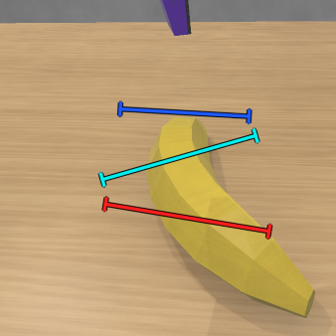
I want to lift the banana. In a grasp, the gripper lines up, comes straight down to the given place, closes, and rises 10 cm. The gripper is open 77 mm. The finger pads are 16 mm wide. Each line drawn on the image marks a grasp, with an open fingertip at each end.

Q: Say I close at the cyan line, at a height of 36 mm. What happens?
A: The fingers miss it, and close on air.
